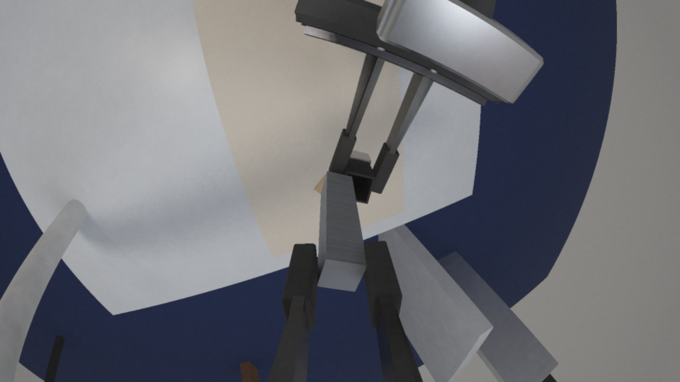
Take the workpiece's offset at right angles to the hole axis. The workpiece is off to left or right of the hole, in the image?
Left

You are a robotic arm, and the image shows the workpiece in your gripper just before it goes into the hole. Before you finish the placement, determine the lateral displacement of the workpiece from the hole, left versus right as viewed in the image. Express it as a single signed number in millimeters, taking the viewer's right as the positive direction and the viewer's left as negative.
-14 mm

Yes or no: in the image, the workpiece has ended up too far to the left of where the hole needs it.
Yes

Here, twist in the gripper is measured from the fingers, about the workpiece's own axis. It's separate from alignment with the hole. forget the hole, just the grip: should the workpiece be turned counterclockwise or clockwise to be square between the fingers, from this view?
counterclockwise

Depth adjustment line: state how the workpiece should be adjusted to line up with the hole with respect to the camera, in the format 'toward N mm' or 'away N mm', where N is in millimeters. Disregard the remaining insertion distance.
away 4 mm

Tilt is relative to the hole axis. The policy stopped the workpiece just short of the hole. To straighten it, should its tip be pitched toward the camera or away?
Its tip should be pitched away from the camera.
